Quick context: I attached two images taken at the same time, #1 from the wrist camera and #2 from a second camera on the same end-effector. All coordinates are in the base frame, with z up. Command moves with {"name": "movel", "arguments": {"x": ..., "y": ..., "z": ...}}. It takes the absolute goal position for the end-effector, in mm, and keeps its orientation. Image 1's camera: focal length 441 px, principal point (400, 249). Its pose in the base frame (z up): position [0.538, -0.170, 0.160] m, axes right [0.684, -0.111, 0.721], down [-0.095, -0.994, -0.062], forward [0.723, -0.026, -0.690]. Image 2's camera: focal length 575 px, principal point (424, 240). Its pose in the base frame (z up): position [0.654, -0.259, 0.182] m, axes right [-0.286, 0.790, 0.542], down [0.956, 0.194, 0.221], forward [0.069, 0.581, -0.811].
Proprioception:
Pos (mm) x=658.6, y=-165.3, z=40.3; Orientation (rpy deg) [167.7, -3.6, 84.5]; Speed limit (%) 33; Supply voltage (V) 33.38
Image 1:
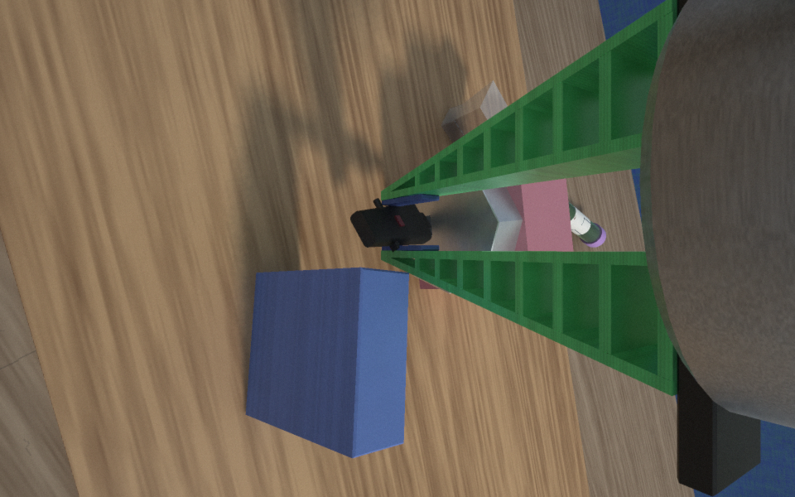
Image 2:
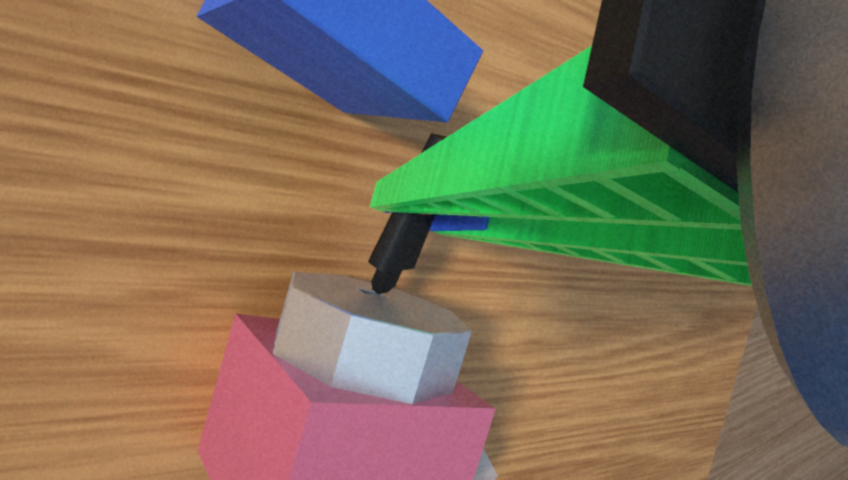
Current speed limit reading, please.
33%
